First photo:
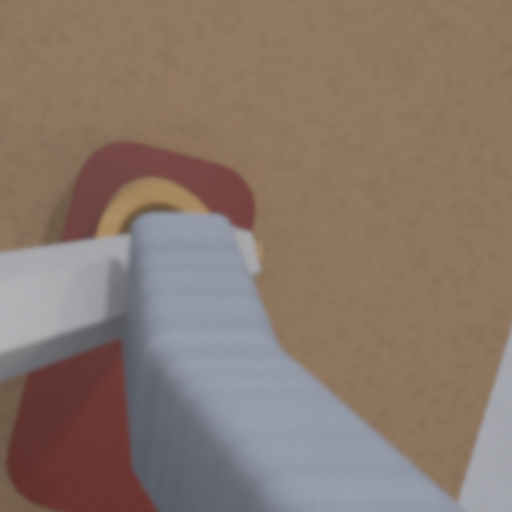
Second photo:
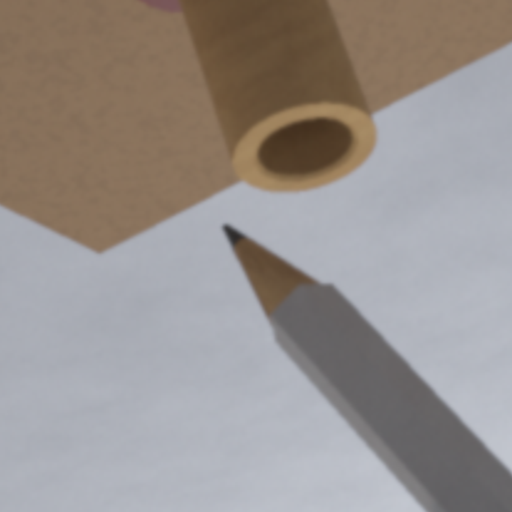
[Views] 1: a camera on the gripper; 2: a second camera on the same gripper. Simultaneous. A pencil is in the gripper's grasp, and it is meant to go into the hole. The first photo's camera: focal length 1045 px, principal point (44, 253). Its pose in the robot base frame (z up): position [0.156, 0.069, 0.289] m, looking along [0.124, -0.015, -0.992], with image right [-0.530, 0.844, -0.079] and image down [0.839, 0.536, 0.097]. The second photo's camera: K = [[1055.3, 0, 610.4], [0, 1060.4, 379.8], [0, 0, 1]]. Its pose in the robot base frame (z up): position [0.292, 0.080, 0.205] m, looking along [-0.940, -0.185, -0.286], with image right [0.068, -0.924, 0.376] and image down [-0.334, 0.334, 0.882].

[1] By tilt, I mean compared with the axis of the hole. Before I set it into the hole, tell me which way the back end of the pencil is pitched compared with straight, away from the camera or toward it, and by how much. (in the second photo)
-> Toward the camera by 13°

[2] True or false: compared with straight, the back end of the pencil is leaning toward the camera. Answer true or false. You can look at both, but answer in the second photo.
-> true

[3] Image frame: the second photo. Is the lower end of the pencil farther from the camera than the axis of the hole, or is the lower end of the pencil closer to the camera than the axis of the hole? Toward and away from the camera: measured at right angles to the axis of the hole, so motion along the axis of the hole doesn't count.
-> farther

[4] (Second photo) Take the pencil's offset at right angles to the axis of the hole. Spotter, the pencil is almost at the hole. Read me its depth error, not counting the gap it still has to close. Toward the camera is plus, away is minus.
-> -9 mm

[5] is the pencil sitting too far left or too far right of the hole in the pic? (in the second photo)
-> too far left

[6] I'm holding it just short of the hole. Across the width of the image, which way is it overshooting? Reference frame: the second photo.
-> To the left.

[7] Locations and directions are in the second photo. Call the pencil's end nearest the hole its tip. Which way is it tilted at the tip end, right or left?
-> left

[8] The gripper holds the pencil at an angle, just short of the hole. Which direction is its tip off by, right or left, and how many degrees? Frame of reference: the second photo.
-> Left, 19 degrees
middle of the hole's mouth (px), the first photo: (156, 245)
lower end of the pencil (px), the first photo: (263, 249)
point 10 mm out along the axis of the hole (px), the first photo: (158, 251)
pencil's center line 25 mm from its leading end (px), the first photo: (211, 262)
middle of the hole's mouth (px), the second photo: (307, 150)
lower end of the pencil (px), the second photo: (225, 226)
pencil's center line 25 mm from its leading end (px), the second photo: (327, 337)
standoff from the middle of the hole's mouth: 2 mm
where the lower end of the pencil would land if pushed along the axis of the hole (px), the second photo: (221, 213)
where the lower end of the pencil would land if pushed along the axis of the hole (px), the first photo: (261, 248)

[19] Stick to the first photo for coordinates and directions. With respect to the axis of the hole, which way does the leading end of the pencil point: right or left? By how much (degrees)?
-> 23° right

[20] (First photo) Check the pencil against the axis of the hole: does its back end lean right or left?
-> left
